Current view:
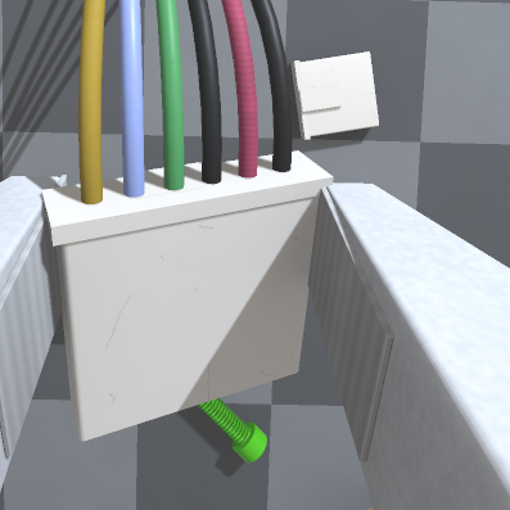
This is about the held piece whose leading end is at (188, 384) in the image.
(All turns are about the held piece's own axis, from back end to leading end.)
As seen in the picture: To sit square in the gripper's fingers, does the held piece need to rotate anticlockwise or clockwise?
Clockwise
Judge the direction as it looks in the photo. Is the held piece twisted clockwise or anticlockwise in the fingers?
Anticlockwise
